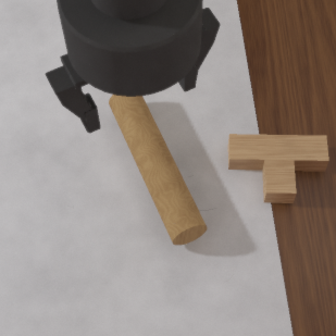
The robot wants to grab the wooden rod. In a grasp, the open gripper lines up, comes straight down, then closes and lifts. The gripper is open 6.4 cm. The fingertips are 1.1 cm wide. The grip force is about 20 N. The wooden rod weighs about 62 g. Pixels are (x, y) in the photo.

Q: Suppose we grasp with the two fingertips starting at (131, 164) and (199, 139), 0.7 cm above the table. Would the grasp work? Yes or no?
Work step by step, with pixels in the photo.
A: Way in: clear.
The fingers overlap it by 2.3 cm from their tips.
Width at the pads: 2.9 cm
Once gripped, the pads press on it head-on.
Weight: about 62 g
Center of mass: (155, 162), 1.0 cm horizontally from the middle of where it's gripped
The pads can hold that.
Answer: Yes
